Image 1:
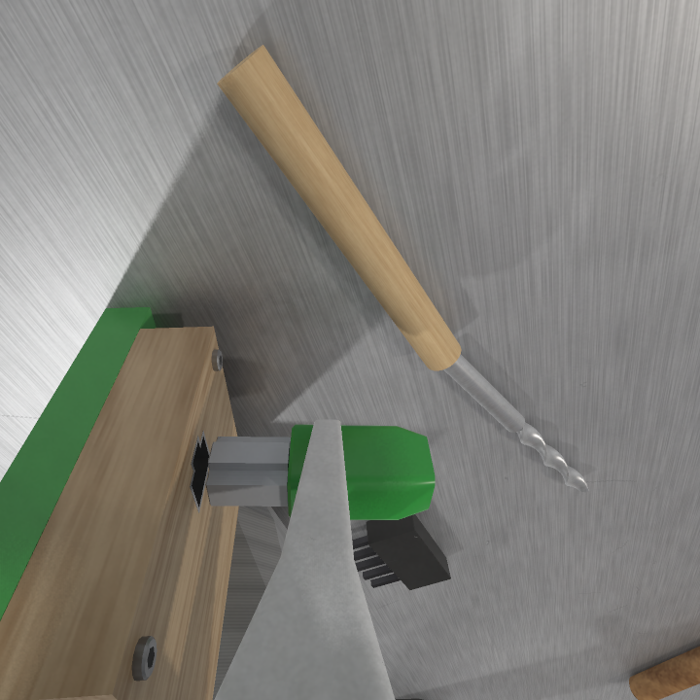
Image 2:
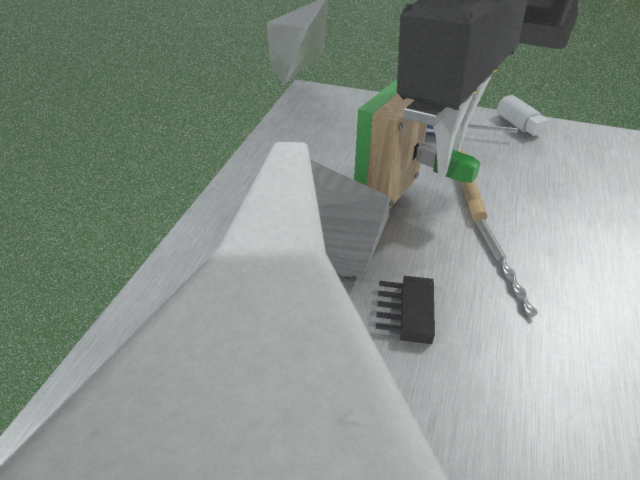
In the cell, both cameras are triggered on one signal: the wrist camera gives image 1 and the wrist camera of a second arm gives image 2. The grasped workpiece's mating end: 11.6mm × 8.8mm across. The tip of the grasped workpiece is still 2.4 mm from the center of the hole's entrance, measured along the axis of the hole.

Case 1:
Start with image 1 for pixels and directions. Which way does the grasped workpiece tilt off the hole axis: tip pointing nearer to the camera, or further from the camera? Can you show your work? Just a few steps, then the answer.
If it were straight, the grasped workpiece would be seen about 77° from end-on
It's seen about 78° from end-on
Its tail end leans 78 - 77 = 1° further from the camera, so its tip points nearer to the camera
Answer: Nearer
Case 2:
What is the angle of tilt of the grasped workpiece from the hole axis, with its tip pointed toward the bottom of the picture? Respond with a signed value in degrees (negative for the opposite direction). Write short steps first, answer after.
Tip at [213, 470]
30 mm back along its center line: [366, 471]
If it were straight, that would be at [366, 462]
The difference has a component of 8.7 px toward the bottom of the picture
At about 5.17 px/mm, that's 8.7 / 5.17 = 1.7 mm
Its tail end leans asin(1.7 / 30) = 3° that way, so its tip points toward the top of the picture
Answer: -3
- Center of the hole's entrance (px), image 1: [201, 470]
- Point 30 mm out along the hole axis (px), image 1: [354, 463]
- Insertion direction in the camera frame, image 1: [-1.00, 0.04, -0.05]
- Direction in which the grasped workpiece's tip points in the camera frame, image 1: [-1.00, -0.02, -0.06]
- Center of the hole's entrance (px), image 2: [415, 151]
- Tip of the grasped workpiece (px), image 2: [418, 152]
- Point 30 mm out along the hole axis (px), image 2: [456, 165]
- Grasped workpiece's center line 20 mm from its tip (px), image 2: [445, 161]
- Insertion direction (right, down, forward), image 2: [-0.83, -0.39, 0.41]
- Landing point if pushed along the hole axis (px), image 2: [415, 151]
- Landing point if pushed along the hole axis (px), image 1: [201, 470]
